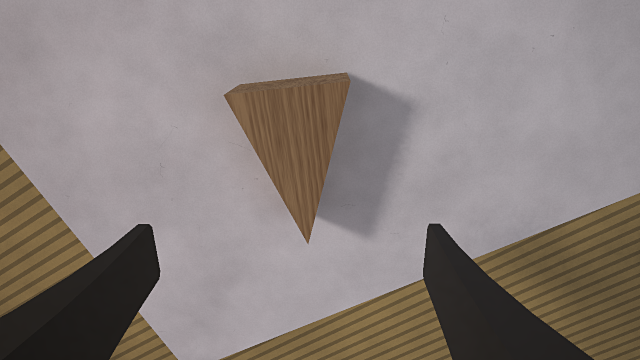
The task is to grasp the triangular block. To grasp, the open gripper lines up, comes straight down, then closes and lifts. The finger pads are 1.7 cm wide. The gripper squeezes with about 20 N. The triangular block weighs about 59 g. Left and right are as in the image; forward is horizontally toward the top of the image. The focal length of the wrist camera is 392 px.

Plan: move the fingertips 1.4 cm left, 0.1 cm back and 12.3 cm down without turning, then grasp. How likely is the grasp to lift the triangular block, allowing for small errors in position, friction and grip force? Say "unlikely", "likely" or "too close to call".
likely

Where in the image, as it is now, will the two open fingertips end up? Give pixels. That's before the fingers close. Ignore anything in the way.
(221, 134) and (349, 134)

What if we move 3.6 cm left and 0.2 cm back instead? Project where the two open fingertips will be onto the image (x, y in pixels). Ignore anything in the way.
(26, 253) and (290, 253)

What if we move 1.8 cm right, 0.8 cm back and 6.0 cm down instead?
(259, 191) and (432, 191)

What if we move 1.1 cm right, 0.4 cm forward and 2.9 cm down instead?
(222, 193) and (438, 193)

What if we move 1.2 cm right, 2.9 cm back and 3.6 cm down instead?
(236, 267) and (426, 267)

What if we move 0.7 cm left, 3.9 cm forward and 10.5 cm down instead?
(218, 65) and (367, 64)

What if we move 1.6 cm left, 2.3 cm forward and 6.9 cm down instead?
(177, 113) and (352, 112)

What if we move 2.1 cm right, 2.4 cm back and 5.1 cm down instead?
(265, 235) and (440, 235)
